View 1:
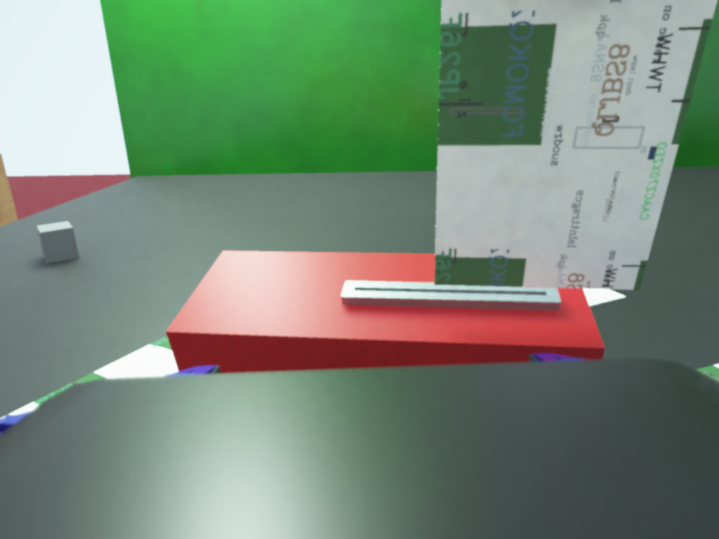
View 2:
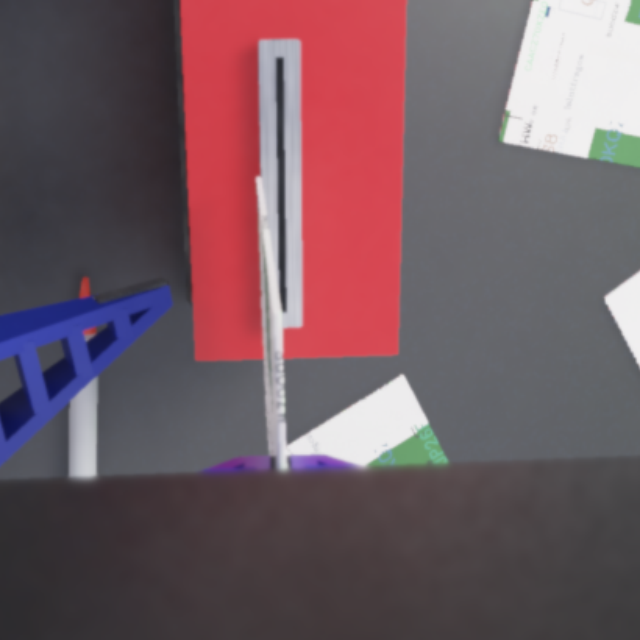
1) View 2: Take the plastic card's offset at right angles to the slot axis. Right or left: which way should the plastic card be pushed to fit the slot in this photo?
It should be pushed to the right.

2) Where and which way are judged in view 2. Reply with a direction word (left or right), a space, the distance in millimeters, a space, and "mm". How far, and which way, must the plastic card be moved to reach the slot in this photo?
right 4 mm

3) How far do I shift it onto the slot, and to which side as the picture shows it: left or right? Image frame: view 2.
4 mm to the right

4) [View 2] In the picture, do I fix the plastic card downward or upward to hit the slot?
Fix it upward in the picture.

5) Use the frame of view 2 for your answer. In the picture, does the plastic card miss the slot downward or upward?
It misses downward in the picture.

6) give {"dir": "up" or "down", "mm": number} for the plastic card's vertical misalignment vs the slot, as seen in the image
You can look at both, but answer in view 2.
{"dir": "down", "mm": 23}
